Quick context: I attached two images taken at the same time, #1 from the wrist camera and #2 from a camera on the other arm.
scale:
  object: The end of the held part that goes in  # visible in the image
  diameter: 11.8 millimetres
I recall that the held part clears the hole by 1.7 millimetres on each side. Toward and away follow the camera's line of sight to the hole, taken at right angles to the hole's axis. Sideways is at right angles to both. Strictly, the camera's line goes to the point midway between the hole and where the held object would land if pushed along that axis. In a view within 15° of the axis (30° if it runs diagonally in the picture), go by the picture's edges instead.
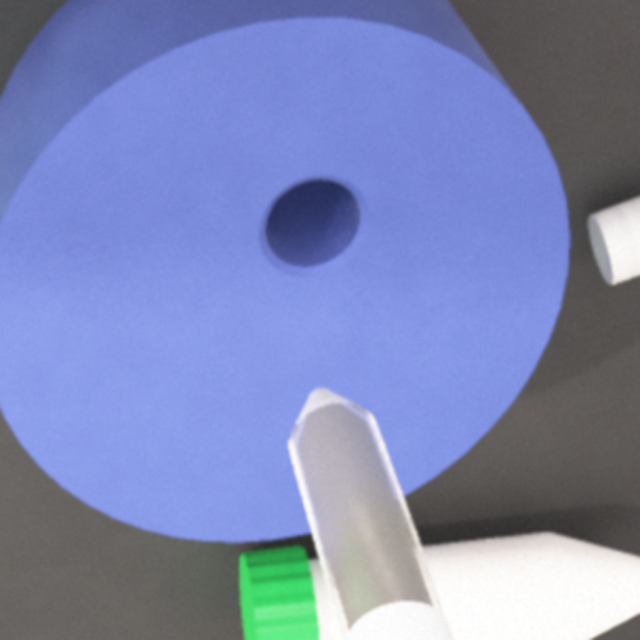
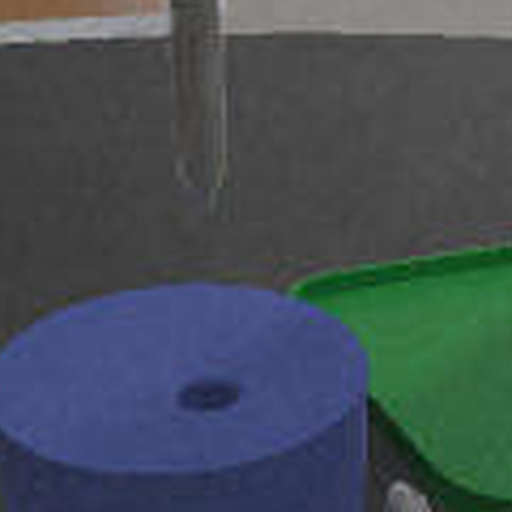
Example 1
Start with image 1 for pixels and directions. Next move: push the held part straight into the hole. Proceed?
No. Shift the held part 7.2 mm right. Then guide it straight in.
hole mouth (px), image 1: (313, 227)
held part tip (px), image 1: (319, 397)
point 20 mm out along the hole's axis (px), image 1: (336, 288)
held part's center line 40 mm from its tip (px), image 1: (377, 577)
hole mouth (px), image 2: (206, 392)
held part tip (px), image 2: (202, 209)
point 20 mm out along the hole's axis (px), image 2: (202, 317)
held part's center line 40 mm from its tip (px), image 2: (196, 38)
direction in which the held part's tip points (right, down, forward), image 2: [-0.01, 0.83, 0.55]
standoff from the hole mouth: 44.0 mm
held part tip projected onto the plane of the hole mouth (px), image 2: (211, 377)
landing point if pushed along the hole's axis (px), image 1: (273, 251)
